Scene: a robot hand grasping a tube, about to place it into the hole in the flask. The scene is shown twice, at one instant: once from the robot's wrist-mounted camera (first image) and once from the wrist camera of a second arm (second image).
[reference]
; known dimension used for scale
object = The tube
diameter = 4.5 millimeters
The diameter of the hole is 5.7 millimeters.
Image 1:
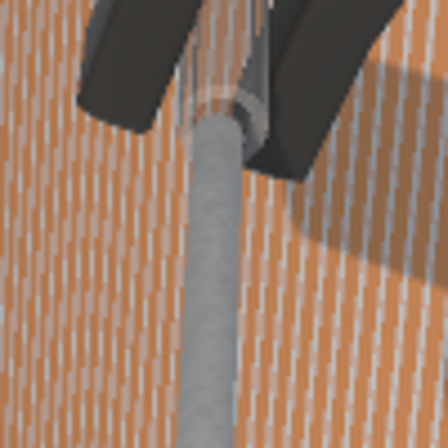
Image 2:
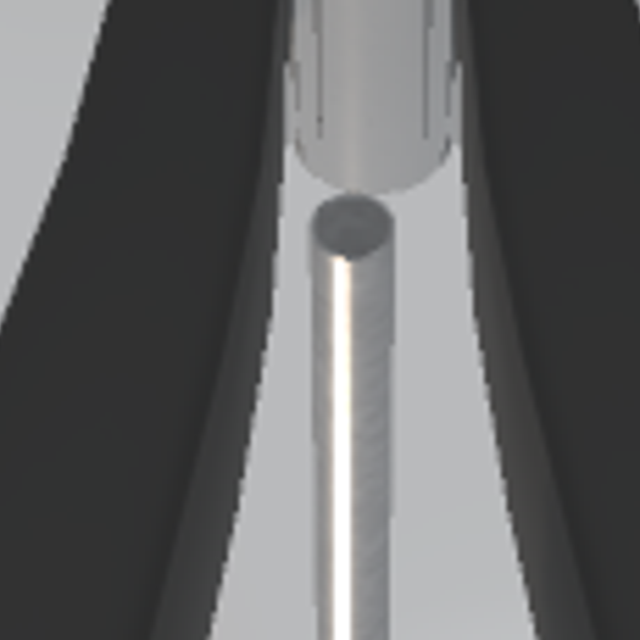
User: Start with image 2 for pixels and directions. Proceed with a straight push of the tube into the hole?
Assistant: No. Move the tube 1 mm to the right and 2 mm away from the viewer. Then slide it straight in.
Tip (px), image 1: [217, 137]
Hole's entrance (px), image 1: [221, 126]
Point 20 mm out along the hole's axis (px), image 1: [218, 260]
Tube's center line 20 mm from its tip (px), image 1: [211, 276]
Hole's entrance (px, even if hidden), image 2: [372, 132]
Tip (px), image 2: [352, 226]
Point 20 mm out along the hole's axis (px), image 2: [372, 365]
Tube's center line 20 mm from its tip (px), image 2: [352, 446]
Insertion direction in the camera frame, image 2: [0.00, -0.75, -0.66]
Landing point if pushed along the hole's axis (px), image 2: [352, 162]
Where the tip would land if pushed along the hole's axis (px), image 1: [218, 104]
